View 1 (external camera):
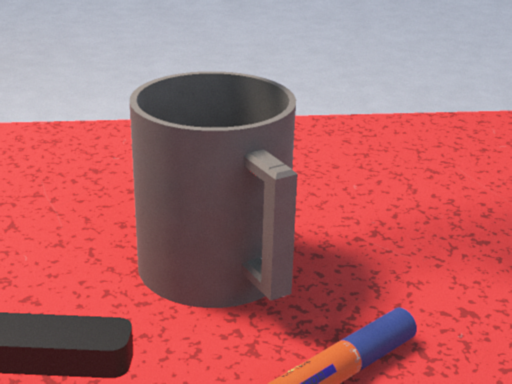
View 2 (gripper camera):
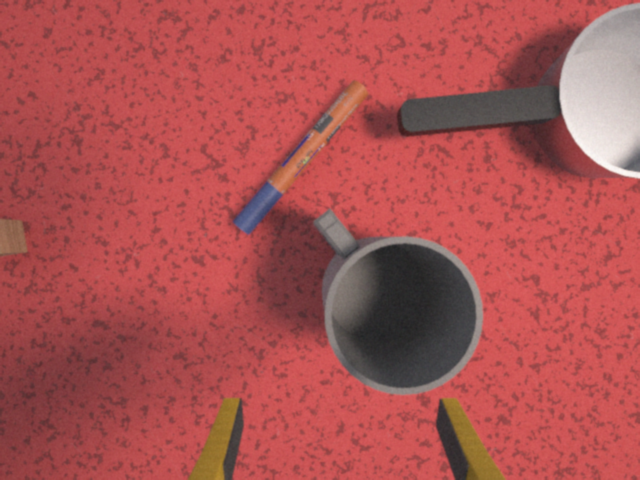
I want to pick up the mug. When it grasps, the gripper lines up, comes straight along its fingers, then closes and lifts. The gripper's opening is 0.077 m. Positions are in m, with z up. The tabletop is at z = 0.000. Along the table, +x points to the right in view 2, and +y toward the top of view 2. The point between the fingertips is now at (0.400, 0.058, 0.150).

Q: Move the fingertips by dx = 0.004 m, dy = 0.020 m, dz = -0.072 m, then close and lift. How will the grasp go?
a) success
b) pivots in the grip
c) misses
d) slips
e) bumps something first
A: a
